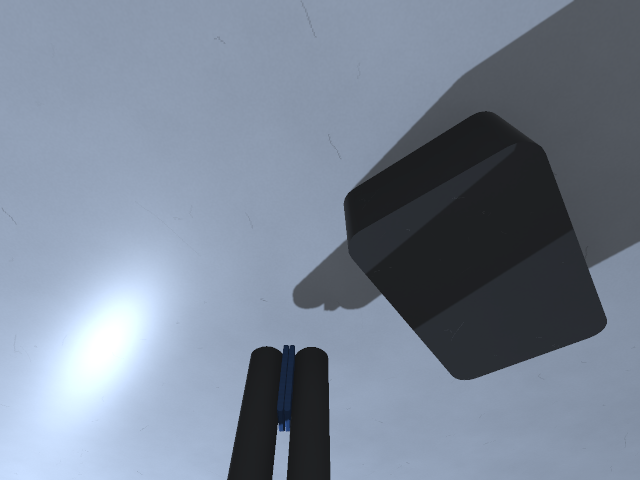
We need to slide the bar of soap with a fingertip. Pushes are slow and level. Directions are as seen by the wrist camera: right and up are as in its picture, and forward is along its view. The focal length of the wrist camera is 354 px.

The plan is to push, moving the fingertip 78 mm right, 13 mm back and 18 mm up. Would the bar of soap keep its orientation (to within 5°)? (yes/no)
no

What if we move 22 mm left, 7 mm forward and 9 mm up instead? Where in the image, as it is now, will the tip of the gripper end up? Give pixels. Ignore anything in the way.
[239, 328]

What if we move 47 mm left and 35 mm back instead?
[120, 394]

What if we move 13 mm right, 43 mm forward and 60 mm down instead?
[322, 445]

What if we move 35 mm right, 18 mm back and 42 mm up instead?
[387, 250]

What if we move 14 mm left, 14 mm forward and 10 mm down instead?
[259, 369]
